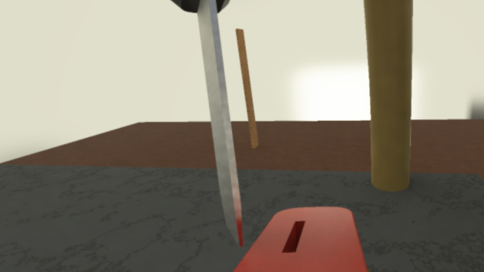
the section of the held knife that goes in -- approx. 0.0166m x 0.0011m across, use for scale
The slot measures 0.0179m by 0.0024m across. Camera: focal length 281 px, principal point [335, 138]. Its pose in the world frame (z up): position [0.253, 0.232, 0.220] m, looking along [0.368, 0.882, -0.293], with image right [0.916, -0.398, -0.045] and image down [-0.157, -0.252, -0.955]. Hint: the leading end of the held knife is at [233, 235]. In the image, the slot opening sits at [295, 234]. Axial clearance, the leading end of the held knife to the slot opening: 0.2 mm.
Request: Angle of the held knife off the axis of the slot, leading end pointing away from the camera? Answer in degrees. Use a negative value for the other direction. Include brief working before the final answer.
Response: If it were straight, the held knife would be seen about 72° from end-on
It's seen about 71° from end-on
Its back end leans 72 - 71 = 1° nearer to the camera, so its leading end points further from the camera
So: 1
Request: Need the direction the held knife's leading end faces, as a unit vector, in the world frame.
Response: [-0.04, -0.24, -0.97]
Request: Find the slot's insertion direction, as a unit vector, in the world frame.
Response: [-0.13, -0.25, -0.96]
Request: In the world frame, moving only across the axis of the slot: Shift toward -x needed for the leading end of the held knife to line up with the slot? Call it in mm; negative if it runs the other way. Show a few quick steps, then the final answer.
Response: Move to the right ≈ 12.0 mm, along [0.98, -0.15, -0.09]
Move further from the camera ≈ -3.0 mm, along [0.12, 0.96, -0.27]
x: 12.0 × 0.98 + -3.0 × 0.12 = 11.4 mm
So: -11.4
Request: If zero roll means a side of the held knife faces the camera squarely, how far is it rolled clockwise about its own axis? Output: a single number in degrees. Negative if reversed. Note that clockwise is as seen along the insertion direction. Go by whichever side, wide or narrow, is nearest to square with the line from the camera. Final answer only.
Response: -8
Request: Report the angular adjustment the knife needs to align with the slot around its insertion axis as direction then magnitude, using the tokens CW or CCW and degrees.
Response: CW 30
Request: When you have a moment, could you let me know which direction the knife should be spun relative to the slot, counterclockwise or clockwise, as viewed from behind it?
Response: Clockwise
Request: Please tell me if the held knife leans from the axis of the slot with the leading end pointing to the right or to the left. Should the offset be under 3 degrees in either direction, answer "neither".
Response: right
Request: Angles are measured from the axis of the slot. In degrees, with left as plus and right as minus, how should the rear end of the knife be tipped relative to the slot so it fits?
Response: -5°
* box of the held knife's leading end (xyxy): [226, 225, 242, 247]
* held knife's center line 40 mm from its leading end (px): [208, 34]
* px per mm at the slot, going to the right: 5.0
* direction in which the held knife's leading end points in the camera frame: [0.10, 0.99, 0.06]
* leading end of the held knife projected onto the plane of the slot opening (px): [233, 236]
